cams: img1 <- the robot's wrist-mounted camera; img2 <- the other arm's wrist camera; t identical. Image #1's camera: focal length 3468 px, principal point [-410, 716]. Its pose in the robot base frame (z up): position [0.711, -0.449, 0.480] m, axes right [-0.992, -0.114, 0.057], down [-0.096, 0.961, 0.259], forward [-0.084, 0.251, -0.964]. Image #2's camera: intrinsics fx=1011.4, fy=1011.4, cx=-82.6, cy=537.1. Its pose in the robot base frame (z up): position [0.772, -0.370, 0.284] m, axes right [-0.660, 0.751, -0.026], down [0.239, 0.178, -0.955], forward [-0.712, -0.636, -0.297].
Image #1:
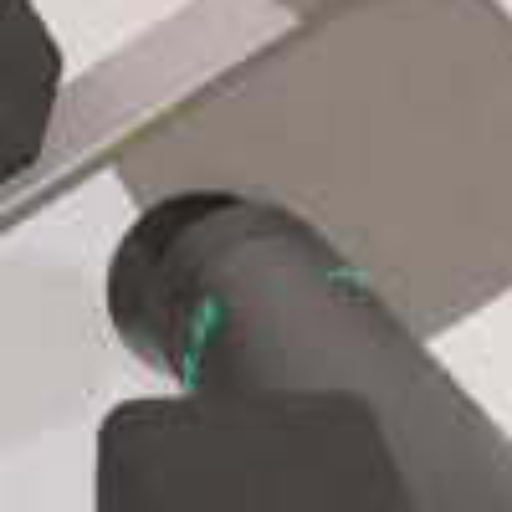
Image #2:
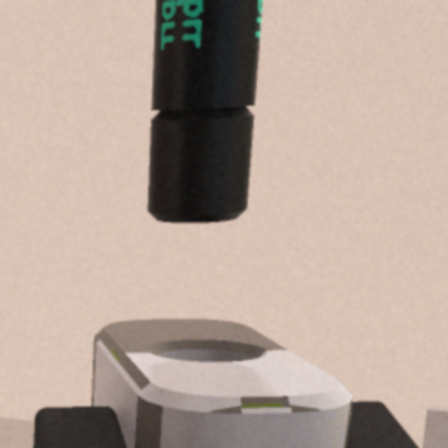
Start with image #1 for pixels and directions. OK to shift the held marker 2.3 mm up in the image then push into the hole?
Not yet. That move goes the wrong way. Swing the held marker's tail end 3° right, pivoting on its leading end. Move the held marker 2.3 mm down in the image. Then slide it straight in.
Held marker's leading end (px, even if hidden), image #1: [244, 298]
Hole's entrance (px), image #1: [205, 289]
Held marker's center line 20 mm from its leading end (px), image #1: [295, 369]
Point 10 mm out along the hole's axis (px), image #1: [233, 320]
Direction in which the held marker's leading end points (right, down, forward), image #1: [0.05, -0.30, 0.95]
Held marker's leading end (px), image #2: [196, 218]
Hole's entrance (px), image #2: [206, 350]
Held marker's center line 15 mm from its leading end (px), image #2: [204, 75]
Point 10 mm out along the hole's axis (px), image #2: [213, 264]
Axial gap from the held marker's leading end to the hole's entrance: 15.1 mm
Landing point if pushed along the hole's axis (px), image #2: [186, 349]
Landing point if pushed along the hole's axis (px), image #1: [200, 252]
